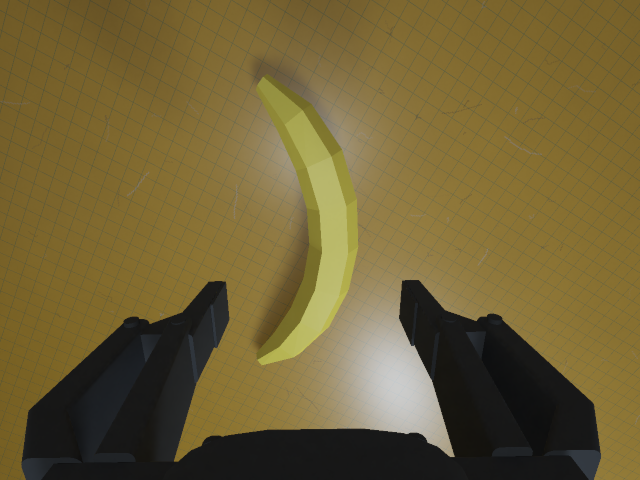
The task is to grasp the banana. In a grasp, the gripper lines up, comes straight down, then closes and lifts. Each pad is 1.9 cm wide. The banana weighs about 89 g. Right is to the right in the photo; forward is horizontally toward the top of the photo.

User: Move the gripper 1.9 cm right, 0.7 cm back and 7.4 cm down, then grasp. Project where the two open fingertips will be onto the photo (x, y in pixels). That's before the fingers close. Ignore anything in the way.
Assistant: (285, 256) and (401, 255)

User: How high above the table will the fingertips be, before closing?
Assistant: 0.8 cm

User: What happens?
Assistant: It's held firmly, and lifts cleanly.

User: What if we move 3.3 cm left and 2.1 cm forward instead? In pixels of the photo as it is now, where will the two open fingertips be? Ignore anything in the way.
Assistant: (142, 255) and (324, 254)

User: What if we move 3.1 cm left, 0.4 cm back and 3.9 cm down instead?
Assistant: (187, 274) and (326, 273)

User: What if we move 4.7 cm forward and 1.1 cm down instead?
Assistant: (224, 187) and (402, 187)

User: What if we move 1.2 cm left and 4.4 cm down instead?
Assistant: (225, 263) and (360, 262)

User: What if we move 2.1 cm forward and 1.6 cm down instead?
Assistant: (232, 242) and (395, 241)

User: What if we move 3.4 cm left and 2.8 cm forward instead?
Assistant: (138, 240) and (323, 239)

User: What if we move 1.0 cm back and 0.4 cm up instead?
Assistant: (228, 326) and (401, 325)

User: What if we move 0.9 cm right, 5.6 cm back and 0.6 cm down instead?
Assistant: (257, 396) and (406, 394)
